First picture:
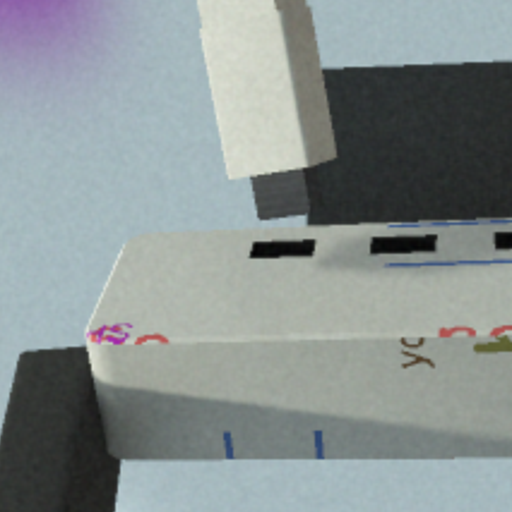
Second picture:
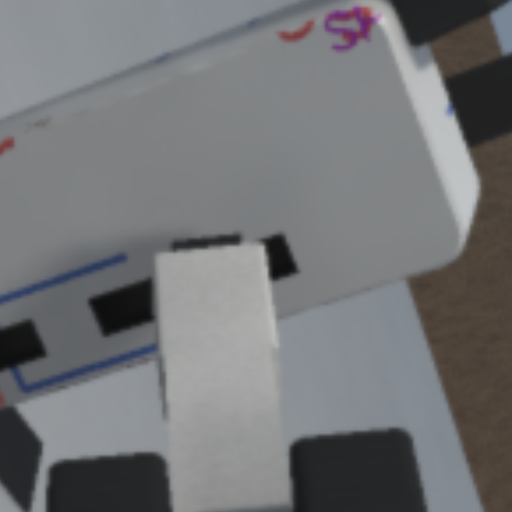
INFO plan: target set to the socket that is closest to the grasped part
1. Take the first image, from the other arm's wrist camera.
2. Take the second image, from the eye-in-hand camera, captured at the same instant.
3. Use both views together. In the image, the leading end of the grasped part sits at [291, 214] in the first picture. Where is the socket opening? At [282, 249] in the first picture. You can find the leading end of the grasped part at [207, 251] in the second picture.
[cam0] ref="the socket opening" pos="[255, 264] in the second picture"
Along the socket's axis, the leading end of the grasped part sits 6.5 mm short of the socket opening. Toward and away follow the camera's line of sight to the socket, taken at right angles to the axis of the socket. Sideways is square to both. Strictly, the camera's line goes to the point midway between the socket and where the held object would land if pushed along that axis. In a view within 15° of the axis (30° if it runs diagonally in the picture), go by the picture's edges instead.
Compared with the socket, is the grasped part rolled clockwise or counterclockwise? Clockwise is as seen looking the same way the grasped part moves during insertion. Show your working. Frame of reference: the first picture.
Across its tip, its midline runs from [265, 218] to [317, 211]
Matched to the socket, that would run from [262, 219] to [320, 209]
So it's rolled about 19° clockwise
Answer: Clockwise
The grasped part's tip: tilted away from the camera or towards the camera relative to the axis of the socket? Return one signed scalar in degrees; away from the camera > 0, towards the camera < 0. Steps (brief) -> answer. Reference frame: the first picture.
If it were straight, the grasped part would be seen about 65° from end-on
It's seen about 84° from end-on
Its rear end leans 84 - 65 = 19° away from the camera, so its tip points towards the camera
Answer: -19
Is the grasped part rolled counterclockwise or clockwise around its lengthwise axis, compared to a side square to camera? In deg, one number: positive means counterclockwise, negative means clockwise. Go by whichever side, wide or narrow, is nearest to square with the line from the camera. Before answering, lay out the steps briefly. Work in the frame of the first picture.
Across its tip, its midline runs from [265, 218] to [317, 211]
Square to the camera, that would run from [262, 220] to [320, 209]
So it's rolled about 28° clockwise
Answer: -28
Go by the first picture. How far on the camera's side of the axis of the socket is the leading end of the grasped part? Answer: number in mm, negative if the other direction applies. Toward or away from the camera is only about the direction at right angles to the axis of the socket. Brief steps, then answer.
The first picture: tip at [291, 214], socket at [282, 249]
The second picture: tip at [207, 251], socket at [255, 264]
Let g be the gap along the axis, d the offset away from the first picture's camera, and s the offset to the right in the first picture
s ≈ 1.4 mm
In the first picture it looks 3.8 mm out along the axis: 0.9 g + 0.45 d = 3.8
In the second picture it looks -4.6 mm across the axis (right is positive): 0.84 d - 0.54 s = -4.6
Solving: g = 6.5 mm, d = -4.6 mm
Answer: 4.6
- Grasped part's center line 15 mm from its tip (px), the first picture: [267, 82]
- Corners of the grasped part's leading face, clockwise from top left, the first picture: [258, 221], [272, 215], [324, 208], [311, 214]
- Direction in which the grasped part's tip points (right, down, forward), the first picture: [0.20, 0.96, 0.20]
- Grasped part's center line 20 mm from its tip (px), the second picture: [219, 371]
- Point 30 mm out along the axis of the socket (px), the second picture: [194, 374]
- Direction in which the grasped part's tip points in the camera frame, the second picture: [0.04, -0.63, 0.77]
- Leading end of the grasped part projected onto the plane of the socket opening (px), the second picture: [220, 231]
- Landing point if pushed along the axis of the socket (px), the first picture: [296, 265]
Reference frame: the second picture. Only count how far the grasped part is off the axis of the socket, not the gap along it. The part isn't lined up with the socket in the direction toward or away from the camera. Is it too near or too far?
Too near
